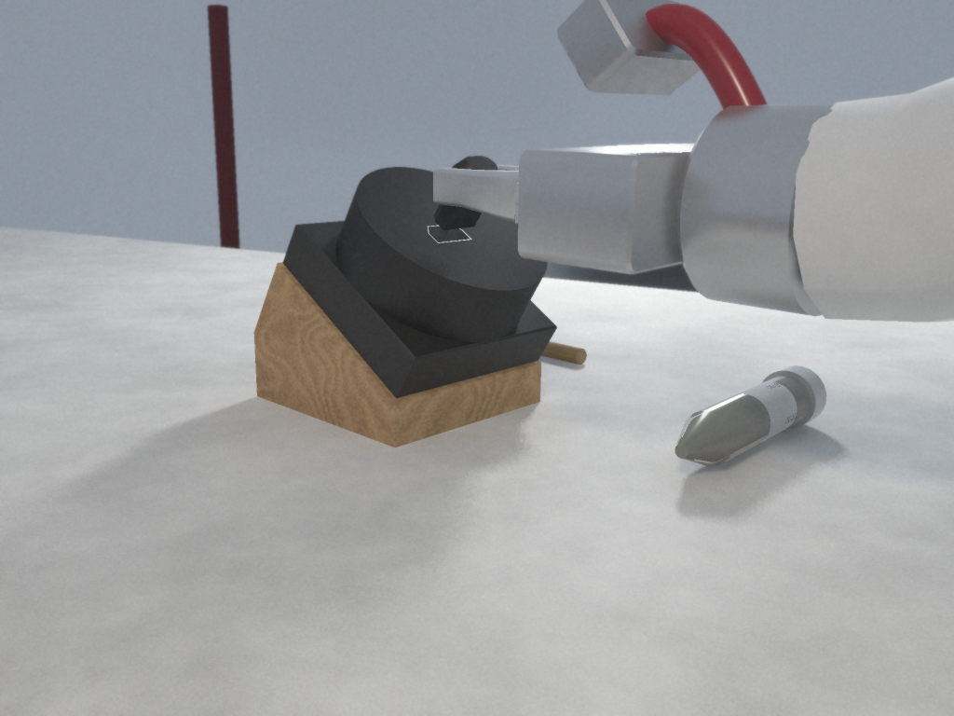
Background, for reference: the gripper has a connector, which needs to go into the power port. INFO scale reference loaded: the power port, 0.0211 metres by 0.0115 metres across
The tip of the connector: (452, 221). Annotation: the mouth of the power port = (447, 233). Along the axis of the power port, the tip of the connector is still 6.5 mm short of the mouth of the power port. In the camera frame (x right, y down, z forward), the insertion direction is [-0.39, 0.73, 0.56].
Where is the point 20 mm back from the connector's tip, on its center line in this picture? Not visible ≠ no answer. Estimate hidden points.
(470, 186)
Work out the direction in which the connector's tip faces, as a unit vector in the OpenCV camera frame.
[-0.42, 0.70, 0.58]
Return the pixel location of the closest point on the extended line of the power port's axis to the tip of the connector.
(452, 221)
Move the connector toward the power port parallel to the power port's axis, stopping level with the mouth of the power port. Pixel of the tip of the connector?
(446, 233)
